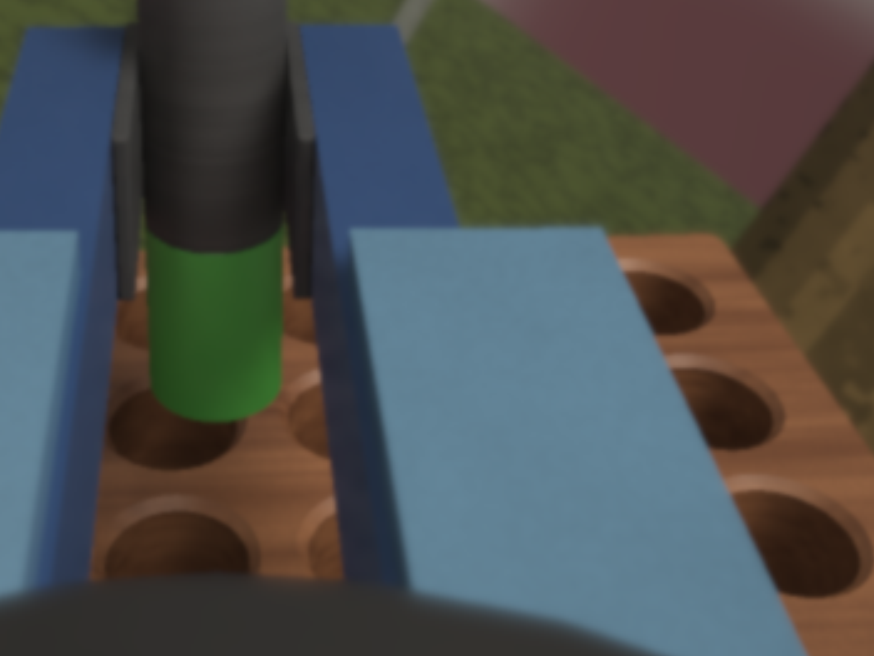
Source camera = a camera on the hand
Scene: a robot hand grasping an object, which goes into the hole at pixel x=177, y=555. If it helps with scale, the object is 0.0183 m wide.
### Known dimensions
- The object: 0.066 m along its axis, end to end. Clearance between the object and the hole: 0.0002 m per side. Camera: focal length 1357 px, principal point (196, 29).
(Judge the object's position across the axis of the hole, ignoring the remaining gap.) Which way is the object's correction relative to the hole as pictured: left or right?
Left

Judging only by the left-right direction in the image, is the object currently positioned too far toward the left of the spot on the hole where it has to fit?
No

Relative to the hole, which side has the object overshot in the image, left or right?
Right

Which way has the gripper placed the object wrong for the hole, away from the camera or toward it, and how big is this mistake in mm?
Away from the camera, 20.3 mm.

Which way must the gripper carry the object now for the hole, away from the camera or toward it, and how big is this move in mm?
Toward the camera, 20.3 mm.

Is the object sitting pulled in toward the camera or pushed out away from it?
Pushed out away from the camera, 20.3 mm.
